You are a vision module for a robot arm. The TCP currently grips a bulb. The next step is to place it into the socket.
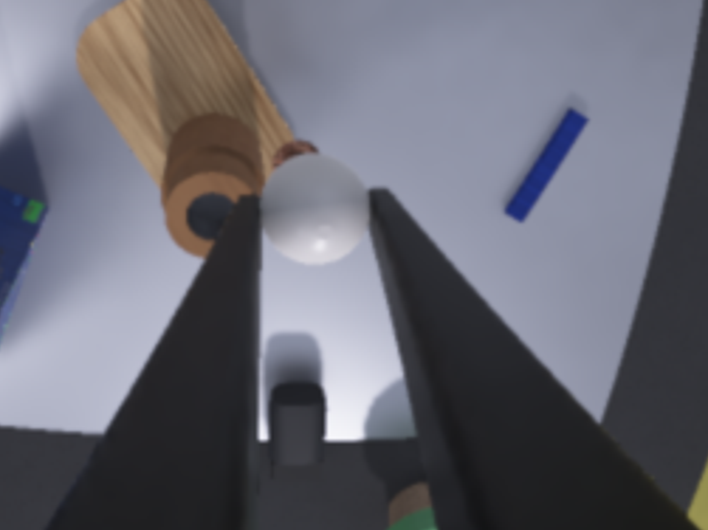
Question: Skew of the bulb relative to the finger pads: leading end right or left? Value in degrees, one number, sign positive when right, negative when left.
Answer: -6.4
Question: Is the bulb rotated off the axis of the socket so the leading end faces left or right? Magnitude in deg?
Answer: left, 3.2 deg
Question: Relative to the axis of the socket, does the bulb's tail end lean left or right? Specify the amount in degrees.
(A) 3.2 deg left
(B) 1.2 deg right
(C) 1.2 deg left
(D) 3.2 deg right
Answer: D
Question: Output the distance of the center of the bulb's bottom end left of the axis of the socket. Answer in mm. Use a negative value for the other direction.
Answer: -20.8
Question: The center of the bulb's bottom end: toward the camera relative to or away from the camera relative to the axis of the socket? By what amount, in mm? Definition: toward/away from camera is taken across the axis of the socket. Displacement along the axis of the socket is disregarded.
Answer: toward, 12.6 mm
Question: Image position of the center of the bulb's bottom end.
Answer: (296, 163)
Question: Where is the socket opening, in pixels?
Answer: (212, 217)
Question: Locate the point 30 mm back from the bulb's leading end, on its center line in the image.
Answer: (318, 217)
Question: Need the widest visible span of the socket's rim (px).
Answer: 54 px
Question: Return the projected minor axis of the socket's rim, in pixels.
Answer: 49 px
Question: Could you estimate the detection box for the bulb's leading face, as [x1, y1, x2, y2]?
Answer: [272, 139, 321, 185]
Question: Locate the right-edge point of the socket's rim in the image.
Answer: (239, 214)
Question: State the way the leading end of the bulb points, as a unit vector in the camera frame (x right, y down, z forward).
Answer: [-0.12, -0.29, 0.95]
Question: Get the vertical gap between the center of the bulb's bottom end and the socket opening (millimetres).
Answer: 1.6 mm
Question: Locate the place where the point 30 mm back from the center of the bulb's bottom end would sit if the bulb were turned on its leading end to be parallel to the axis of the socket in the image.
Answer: (309, 217)
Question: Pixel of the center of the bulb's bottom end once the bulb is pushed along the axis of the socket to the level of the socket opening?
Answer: (296, 160)
